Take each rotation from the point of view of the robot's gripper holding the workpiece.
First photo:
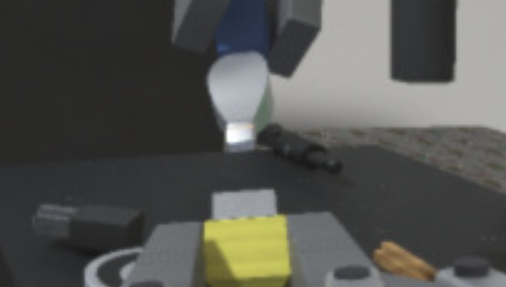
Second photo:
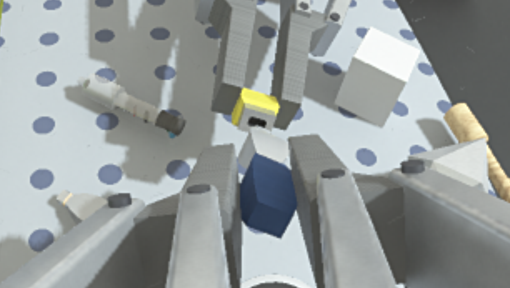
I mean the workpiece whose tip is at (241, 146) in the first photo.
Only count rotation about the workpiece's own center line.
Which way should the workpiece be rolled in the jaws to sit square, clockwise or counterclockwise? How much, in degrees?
counterclockwise, 31°
